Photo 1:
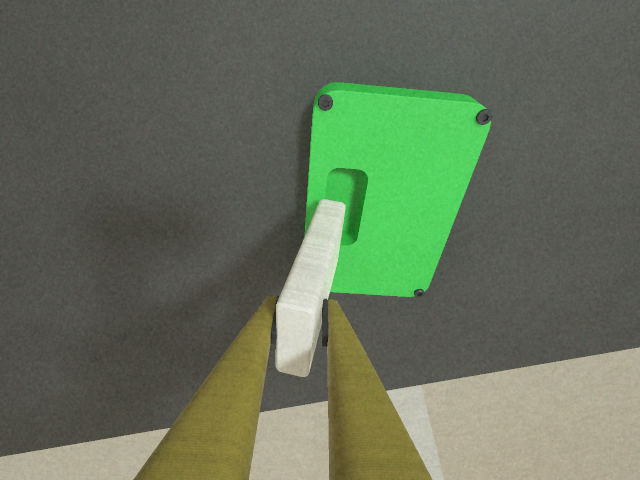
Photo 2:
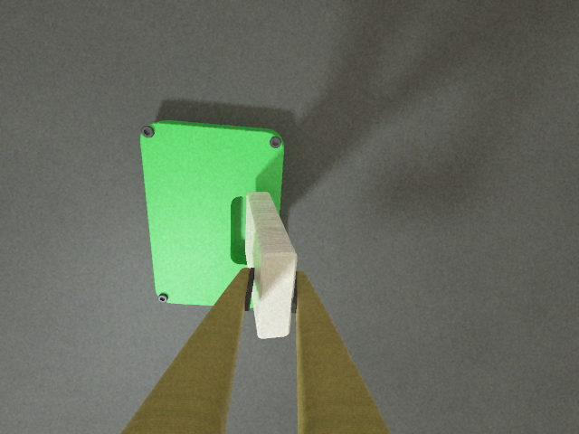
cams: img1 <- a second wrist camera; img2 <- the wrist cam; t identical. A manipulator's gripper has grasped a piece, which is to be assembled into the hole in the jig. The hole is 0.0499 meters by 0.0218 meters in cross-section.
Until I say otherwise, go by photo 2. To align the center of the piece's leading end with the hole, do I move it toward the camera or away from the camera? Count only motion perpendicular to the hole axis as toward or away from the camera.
Away
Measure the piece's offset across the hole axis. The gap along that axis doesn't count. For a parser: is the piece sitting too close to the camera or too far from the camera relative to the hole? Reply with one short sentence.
It is too close to the camera.
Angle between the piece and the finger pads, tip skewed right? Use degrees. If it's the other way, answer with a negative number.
-11
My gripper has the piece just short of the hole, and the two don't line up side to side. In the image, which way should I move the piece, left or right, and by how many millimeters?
Left, 5 mm
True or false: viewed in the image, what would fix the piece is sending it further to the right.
False
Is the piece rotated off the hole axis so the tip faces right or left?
Left
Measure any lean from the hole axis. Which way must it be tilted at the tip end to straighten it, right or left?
right
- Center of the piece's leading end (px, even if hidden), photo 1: (329, 232)
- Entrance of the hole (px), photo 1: (343, 209)
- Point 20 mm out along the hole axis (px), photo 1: (344, 230)
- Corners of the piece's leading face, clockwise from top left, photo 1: (321, 199), (344, 203), (336, 261), (315, 258)
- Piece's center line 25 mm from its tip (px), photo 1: (320, 261)
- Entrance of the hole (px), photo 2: (247, 232)
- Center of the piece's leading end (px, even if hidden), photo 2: (257, 223)
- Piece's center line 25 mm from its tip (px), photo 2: (261, 241)
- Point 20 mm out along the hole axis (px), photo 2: (243, 246)
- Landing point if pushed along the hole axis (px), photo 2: (258, 218)
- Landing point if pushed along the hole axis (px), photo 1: (329, 224)
